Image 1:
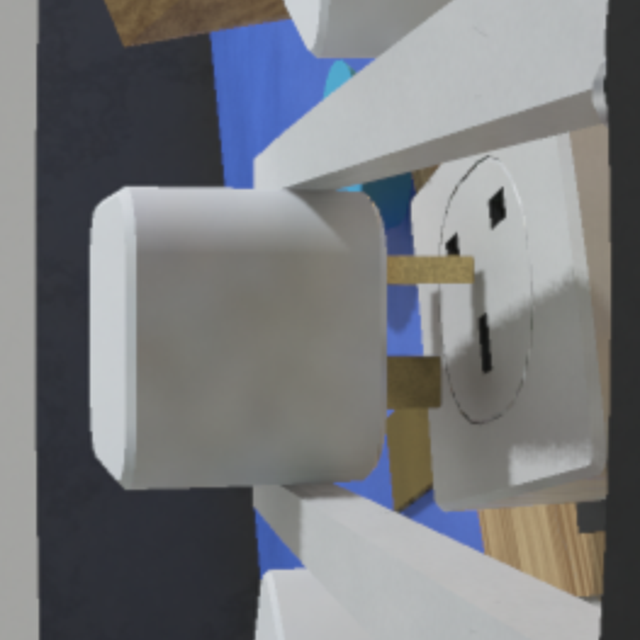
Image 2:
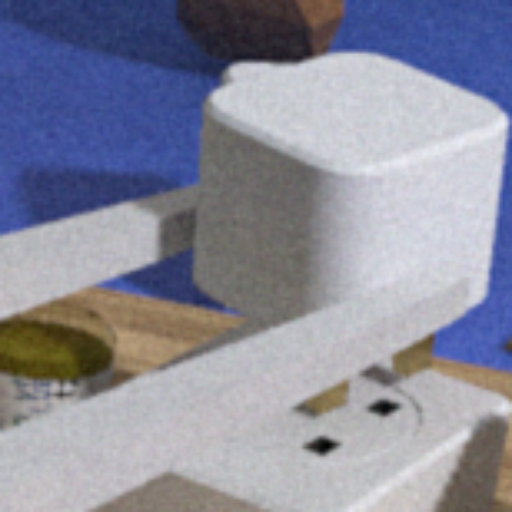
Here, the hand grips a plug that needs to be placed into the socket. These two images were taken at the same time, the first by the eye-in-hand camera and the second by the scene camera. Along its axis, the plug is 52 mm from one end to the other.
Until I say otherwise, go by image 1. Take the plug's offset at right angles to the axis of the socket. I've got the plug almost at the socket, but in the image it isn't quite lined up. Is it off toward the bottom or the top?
bottom
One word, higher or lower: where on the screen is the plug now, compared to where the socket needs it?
lower
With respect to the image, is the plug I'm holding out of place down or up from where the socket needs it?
down
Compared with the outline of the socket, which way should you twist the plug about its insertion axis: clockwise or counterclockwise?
Twist it counterclockwise.
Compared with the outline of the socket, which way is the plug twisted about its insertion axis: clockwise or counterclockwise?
It's twisted clockwise.
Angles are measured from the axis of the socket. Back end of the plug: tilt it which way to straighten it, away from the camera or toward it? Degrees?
Away from the camera, 6°
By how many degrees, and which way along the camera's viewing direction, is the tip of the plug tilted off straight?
6° away from the camera
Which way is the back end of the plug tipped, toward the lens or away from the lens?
Toward the lens
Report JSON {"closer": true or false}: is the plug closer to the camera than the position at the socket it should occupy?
{"closer": false}
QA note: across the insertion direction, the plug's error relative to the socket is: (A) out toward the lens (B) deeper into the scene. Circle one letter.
B
